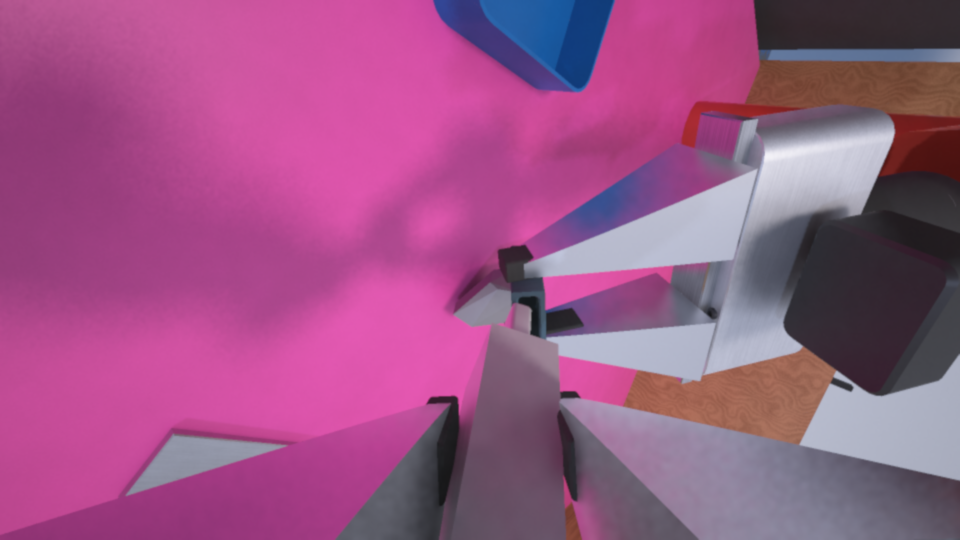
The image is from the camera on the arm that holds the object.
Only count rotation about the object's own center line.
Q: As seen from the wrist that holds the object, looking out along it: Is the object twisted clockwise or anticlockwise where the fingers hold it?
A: Clockwise
